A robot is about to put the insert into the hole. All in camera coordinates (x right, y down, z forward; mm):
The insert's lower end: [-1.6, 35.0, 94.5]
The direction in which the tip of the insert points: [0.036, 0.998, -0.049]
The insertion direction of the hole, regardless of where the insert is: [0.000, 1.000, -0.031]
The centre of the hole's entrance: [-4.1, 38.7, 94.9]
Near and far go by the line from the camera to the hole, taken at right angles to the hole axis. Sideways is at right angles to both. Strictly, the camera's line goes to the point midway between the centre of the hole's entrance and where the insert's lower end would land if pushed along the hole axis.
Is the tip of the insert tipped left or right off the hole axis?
right
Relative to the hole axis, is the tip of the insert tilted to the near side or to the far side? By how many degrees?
near side, 1.1°
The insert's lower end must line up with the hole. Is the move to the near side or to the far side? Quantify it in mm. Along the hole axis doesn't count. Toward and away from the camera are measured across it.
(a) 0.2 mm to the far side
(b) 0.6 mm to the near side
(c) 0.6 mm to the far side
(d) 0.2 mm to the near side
c
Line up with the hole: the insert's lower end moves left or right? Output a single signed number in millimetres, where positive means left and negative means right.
2.4
